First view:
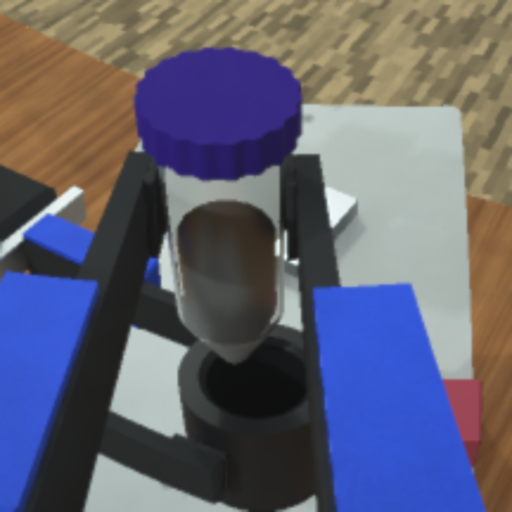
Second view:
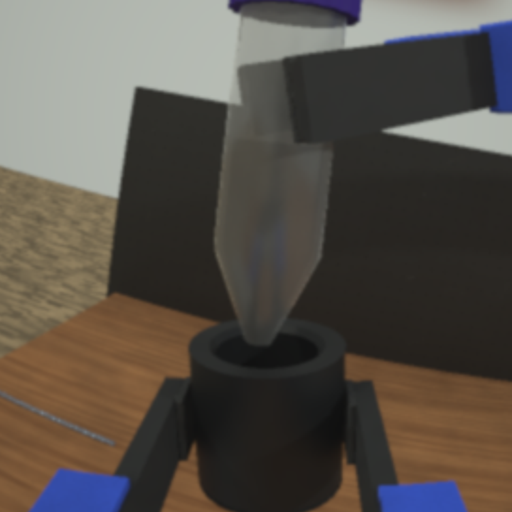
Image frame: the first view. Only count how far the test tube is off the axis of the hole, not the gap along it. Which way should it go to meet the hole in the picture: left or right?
Right

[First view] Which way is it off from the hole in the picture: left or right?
Left

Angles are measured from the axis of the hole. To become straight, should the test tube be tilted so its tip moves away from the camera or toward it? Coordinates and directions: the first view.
It should be tilted so its tip moves toward the camera.

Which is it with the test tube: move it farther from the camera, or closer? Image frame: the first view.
Move it closer to the camera, 5 mm.

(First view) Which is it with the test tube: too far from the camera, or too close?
Too far from the camera, 5 mm.

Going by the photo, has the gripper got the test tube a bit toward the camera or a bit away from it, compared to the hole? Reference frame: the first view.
A bit away from the camera, 5 mm.
